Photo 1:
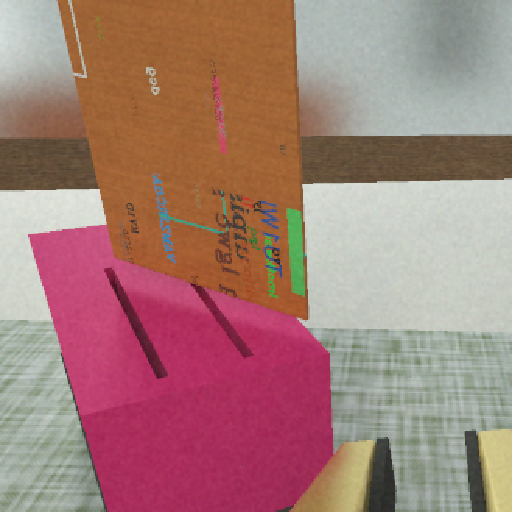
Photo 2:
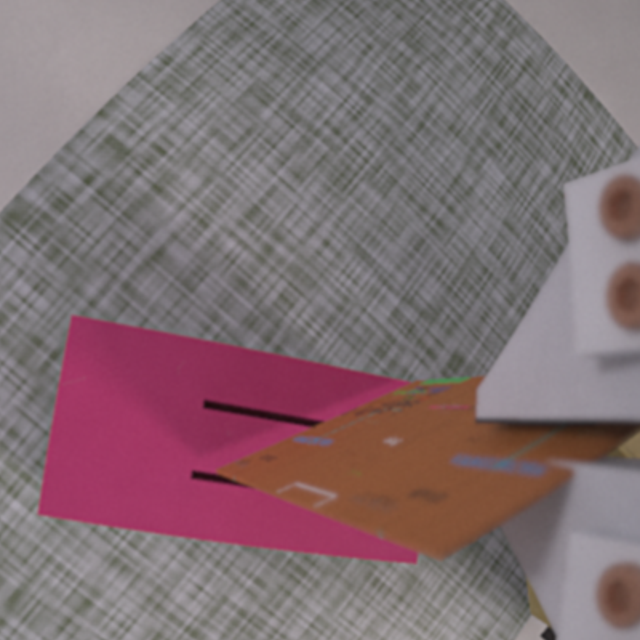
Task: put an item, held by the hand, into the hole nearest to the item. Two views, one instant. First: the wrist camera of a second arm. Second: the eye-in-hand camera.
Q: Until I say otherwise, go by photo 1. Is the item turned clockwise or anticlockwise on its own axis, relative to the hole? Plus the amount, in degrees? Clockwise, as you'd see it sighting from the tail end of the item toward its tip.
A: Anticlockwise, 31 degrees

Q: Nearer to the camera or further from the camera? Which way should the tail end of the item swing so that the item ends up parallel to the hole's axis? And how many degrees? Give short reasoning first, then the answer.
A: If it were straight, the item would be seen about 66° from end-on
It's seen about 64° from end-on
Its tail end leans 66 - 64 = 2° nearer to the camera, so its tip points further from the camera
=> Further, 2 degrees

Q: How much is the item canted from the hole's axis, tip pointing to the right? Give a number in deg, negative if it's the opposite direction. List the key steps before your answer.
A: Tip at x=205, y=287
50 mm back along its center line: x=169, y=29
If it were straight, that would be at x=167, y=28
The difference has a component of 1.2 px to the right
At about 6.02 px/mm, that's 1.2 / 6.02 = 0.2 mm
Its tail end leans asin(0.2 / 50) = 0° that way
=> 0

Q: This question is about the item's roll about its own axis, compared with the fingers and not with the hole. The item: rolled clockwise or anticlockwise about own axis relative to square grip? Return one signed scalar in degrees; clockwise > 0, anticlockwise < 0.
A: -23
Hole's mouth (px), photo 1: x=207, y=300
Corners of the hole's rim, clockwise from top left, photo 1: x=172, y=258, x=180, y=257, x=253, y=354, x=243, y=357
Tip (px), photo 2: x=323, y=424
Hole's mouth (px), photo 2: x=317, y=424
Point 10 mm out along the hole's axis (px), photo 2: x=334, y=425
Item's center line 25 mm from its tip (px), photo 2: x=374, y=428
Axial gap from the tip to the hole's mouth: 3.3 mm
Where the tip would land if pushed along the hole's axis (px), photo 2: x=317, y=424
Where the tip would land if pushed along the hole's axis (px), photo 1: x=207, y=300

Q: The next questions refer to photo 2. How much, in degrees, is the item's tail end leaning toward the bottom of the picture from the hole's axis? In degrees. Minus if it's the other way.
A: 0

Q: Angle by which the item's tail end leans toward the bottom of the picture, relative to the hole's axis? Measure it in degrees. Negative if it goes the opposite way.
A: 0
